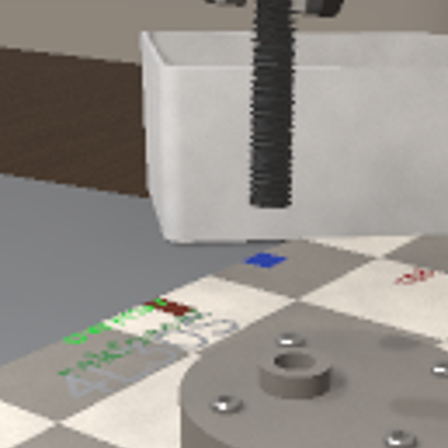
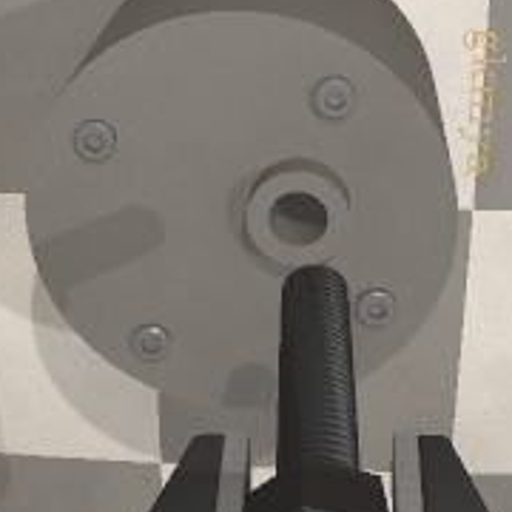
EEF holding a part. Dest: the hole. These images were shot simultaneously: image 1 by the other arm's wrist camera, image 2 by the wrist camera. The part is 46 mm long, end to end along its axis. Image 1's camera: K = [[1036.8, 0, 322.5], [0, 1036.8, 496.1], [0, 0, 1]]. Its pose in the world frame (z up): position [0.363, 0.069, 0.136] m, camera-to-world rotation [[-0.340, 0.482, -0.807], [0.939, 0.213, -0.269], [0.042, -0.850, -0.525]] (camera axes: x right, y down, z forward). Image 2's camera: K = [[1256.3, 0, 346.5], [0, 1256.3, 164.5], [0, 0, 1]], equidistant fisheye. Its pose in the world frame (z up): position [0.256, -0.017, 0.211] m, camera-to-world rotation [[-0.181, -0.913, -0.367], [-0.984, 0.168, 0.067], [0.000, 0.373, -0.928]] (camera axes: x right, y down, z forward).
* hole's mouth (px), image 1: (295, 361)
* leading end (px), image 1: (270, 204)
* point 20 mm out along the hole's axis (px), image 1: (298, 263)
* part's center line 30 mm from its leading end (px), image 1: (274, 21)
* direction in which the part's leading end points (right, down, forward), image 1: [-0.05, 0.88, 0.46]
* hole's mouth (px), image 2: (298, 219)
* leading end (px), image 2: (314, 291)
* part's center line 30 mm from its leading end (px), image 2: (317, 455)
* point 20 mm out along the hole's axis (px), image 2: (292, 285)
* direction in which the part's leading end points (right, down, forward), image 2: [-0.03, -0.43, 0.90]
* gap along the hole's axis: 31.9 mm
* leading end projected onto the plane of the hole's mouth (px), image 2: (320, 184)
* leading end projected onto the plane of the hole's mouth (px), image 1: (267, 366)

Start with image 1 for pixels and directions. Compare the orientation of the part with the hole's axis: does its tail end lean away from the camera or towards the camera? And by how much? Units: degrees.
away, 4°

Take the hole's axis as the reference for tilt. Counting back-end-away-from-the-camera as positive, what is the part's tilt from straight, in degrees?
4 degrees

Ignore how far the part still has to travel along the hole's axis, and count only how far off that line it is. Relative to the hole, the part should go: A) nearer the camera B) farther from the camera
B
